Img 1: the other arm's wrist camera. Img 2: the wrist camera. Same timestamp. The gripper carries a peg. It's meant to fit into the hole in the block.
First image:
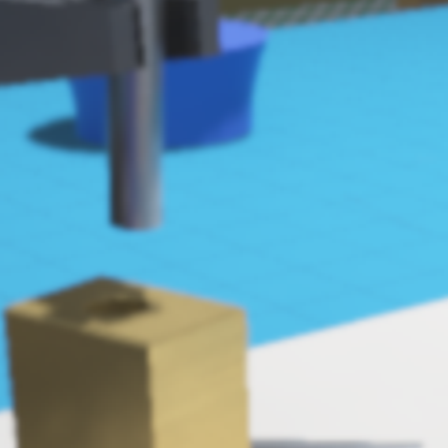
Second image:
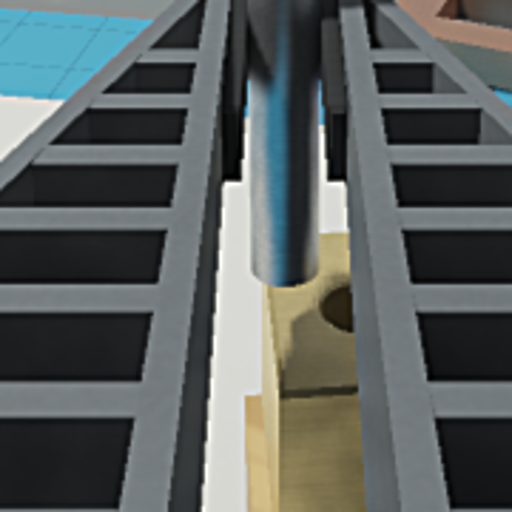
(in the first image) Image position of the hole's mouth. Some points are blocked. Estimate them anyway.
[116, 305]
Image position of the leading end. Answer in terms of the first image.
[135, 223]
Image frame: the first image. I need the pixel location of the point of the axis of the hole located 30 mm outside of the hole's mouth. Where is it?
[103, 90]
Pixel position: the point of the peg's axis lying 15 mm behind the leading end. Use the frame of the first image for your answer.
[134, 119]
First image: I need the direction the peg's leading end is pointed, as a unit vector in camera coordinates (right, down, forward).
[-0.04, 0.88, 0.48]
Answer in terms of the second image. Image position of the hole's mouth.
[357, 306]
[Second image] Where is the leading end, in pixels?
[285, 266]
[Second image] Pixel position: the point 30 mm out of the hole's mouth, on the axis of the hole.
[362, 81]
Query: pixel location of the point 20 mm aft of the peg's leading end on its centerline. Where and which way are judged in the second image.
[284, 104]
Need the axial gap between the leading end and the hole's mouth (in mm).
9.3
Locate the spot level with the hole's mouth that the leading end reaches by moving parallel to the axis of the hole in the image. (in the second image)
[285, 334]
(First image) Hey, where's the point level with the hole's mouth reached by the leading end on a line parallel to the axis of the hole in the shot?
[139, 285]
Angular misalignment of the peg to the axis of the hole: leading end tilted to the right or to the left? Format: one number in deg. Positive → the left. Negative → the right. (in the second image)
-0.4
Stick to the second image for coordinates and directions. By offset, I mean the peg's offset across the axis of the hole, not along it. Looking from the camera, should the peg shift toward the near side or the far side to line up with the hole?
Far side
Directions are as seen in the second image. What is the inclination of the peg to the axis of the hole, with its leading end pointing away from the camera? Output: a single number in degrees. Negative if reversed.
-3.8
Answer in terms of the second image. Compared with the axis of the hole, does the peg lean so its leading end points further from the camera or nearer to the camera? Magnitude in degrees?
3.8 deg nearer
